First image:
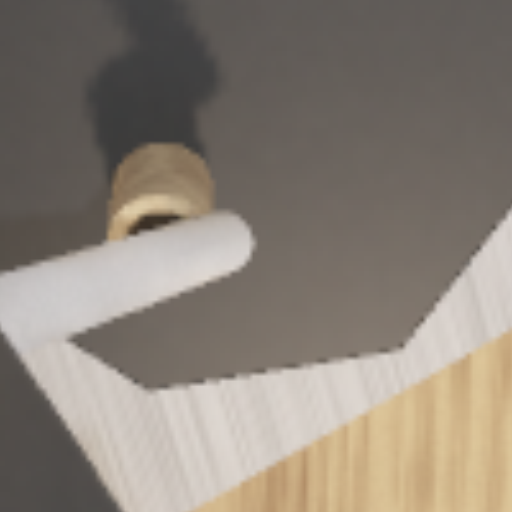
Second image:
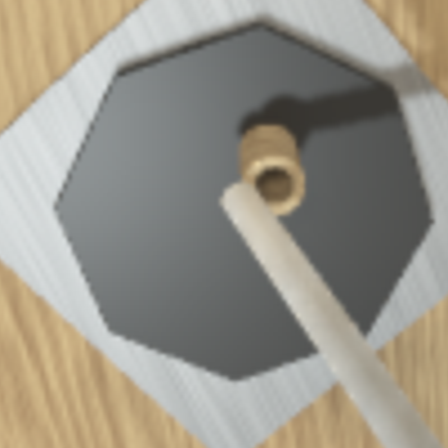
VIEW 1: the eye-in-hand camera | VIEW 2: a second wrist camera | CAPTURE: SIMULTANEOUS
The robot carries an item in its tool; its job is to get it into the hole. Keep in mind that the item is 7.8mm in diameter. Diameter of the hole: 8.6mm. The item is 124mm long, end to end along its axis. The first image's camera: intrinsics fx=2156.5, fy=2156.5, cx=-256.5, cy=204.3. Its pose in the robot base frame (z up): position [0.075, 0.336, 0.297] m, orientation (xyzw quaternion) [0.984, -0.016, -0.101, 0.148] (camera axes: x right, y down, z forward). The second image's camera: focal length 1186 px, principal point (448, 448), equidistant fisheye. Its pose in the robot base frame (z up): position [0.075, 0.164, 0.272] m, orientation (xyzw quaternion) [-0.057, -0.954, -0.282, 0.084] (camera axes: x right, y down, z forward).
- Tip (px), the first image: (221, 242)
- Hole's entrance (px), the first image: (160, 245)
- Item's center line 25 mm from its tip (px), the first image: (163, 262)
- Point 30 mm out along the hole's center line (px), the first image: (156, 328)
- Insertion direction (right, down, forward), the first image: [0.19, -0.29, 0.94]
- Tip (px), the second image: (239, 198)
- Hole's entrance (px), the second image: (274, 186)
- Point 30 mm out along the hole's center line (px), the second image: (283, 239)
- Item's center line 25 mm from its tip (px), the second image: (282, 259)
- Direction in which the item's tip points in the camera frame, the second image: [-0.46, -0.63, 0.63]
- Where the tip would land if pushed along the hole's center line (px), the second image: (239, 195)
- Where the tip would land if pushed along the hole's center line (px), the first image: (221, 238)
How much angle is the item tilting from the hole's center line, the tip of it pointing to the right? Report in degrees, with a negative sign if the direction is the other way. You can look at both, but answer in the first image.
+16
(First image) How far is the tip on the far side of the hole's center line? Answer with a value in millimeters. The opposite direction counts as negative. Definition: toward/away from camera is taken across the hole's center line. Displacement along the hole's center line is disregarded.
-0.9
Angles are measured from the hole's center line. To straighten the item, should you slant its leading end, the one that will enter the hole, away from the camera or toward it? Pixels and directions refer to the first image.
toward
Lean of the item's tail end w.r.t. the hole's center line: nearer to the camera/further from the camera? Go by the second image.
Further
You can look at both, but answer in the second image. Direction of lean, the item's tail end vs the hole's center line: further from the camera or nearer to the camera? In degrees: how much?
13° further
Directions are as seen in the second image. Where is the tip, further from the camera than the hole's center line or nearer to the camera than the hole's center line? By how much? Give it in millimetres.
0.8 mm further
